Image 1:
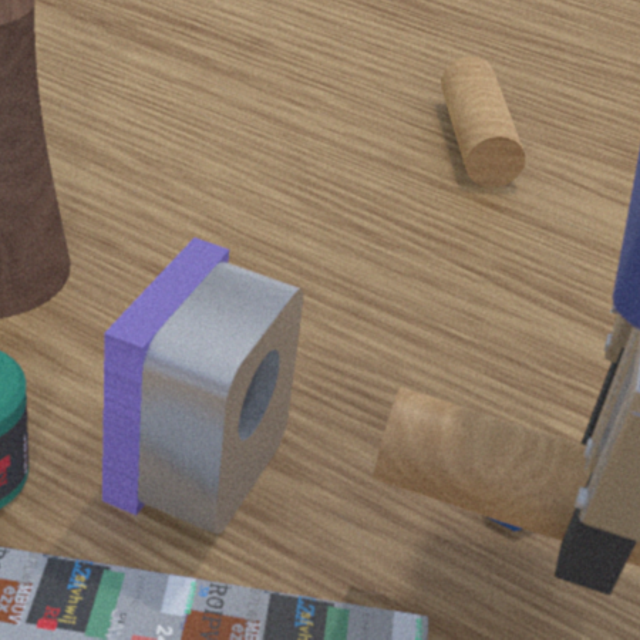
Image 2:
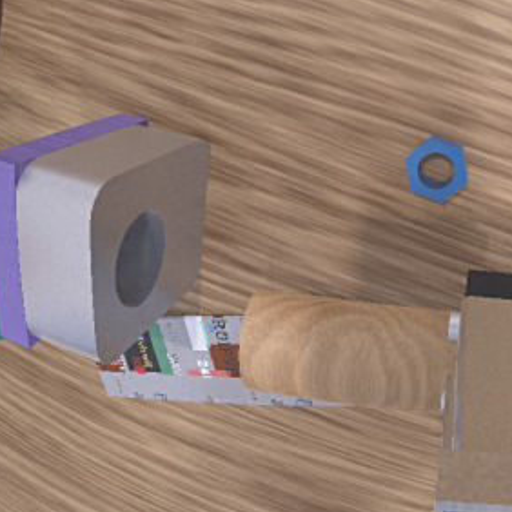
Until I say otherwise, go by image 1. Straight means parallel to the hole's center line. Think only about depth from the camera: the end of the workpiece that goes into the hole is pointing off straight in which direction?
Toward the camera
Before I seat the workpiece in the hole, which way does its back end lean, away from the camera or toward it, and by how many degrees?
Away from the camera, by 6.3 degrees.
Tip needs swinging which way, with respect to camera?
Away from the camera.
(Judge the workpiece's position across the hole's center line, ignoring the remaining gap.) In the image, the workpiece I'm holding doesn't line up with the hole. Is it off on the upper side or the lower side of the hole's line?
upper
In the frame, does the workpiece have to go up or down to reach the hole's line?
It has to go down in the frame.
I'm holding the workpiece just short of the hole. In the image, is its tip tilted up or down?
Down
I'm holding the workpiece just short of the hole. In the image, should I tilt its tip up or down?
Up
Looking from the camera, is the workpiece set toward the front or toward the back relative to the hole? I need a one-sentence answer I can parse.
It is set toward the front.
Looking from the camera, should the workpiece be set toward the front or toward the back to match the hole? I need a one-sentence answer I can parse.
It should be set toward the back.
